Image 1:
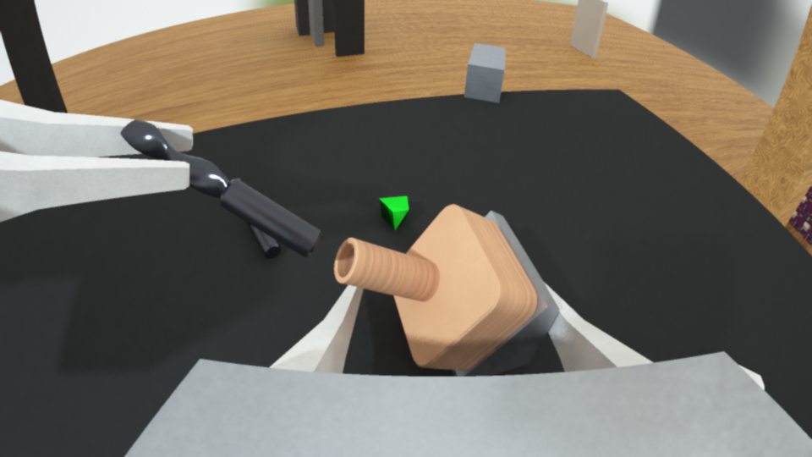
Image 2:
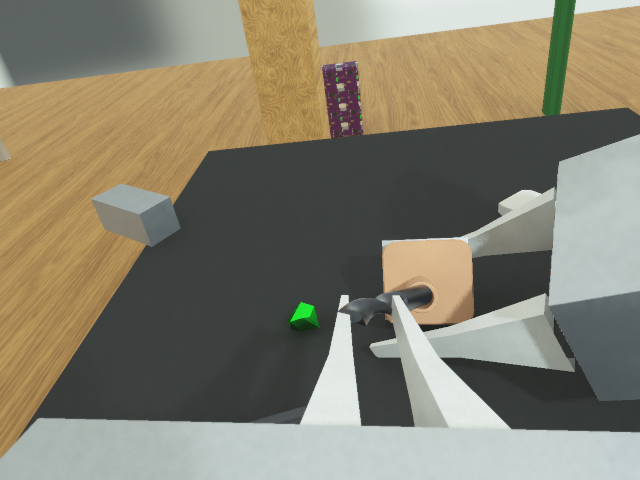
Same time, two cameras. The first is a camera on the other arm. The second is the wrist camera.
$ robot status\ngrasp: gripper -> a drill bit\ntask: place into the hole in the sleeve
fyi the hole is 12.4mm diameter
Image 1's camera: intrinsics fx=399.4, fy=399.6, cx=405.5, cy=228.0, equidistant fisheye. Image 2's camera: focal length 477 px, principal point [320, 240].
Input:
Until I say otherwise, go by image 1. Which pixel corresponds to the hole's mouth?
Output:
[344, 260]
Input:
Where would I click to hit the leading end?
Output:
[315, 245]
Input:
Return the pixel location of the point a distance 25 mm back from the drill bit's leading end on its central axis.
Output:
[250, 205]
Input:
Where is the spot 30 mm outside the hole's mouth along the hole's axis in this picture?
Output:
[264, 237]
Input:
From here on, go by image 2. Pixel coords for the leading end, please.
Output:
[422, 294]
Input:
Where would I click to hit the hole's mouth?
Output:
[421, 297]
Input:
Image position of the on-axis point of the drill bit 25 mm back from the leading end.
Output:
[403, 300]
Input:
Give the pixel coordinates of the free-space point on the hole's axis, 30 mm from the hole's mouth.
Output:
[423, 306]
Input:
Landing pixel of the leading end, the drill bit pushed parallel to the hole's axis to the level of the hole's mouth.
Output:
[422, 291]
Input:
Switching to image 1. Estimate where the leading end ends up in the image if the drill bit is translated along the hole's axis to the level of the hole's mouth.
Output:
[349, 255]
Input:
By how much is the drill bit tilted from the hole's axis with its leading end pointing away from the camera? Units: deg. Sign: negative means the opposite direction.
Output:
-16
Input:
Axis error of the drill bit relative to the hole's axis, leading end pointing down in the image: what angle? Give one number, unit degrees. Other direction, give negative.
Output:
15
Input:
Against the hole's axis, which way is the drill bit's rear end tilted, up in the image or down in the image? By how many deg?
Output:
15° up
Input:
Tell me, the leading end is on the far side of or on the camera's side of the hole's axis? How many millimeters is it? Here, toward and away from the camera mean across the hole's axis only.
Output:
2 mm to the camera's side
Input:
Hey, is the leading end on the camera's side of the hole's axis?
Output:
Yes
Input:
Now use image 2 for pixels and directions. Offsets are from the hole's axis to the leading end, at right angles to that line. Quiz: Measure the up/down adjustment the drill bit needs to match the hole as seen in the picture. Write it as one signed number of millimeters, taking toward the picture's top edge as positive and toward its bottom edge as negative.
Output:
-3 mm
